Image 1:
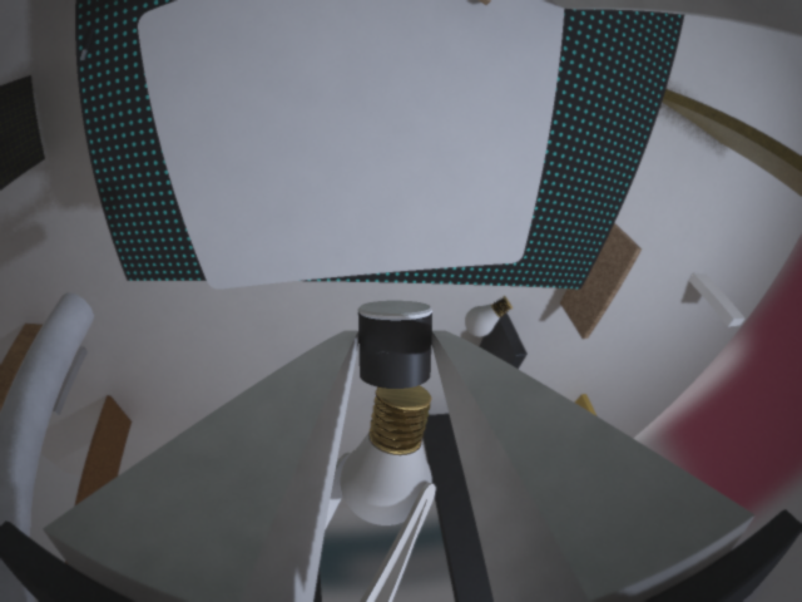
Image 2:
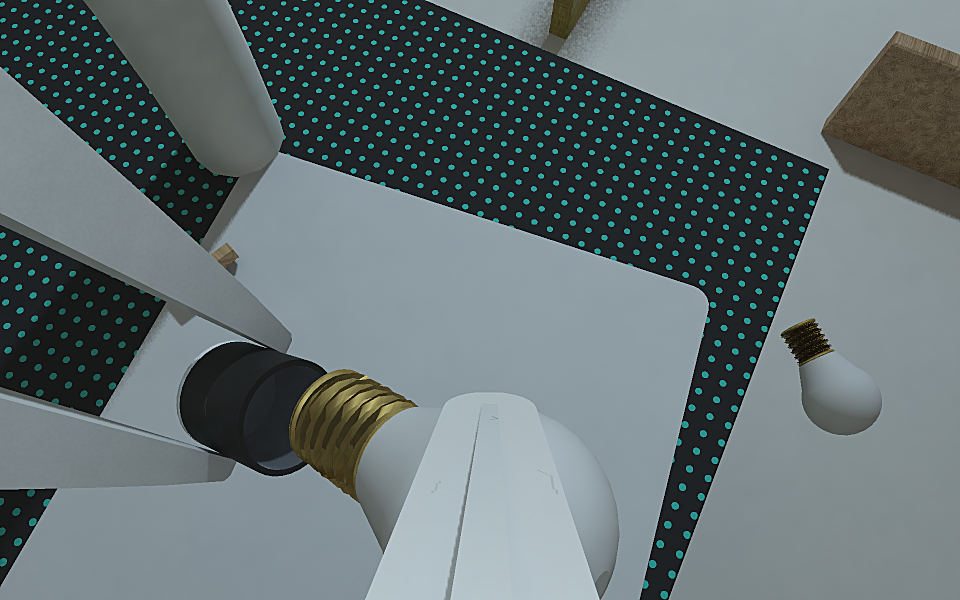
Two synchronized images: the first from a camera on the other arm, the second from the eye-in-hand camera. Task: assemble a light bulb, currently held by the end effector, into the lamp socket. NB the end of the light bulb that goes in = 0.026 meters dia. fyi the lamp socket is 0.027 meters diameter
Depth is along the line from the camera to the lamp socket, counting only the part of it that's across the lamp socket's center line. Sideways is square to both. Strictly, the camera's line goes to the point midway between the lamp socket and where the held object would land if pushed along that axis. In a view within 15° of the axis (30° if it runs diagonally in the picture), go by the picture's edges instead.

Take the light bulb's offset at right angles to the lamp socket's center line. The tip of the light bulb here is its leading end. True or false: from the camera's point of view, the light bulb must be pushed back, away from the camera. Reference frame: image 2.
False

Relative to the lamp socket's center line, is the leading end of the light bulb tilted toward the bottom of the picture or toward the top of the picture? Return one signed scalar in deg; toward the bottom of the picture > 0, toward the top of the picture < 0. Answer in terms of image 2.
-9.0
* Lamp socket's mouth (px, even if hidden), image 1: (395, 374)
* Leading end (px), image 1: (404, 392)
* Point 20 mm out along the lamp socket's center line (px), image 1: (394, 415)
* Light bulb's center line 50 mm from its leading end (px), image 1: (387, 474)
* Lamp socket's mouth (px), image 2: (290, 417)
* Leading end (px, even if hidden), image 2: (329, 414)
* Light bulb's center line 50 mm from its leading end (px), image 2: (478, 510)
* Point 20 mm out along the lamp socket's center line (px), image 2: (341, 437)
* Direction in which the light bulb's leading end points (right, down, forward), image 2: [-0.75, -0.30, 0.59]
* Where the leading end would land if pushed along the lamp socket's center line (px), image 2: (305, 405)
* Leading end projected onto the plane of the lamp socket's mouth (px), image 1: (404, 371)

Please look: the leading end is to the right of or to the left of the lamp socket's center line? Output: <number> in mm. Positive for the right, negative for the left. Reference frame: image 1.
4.1
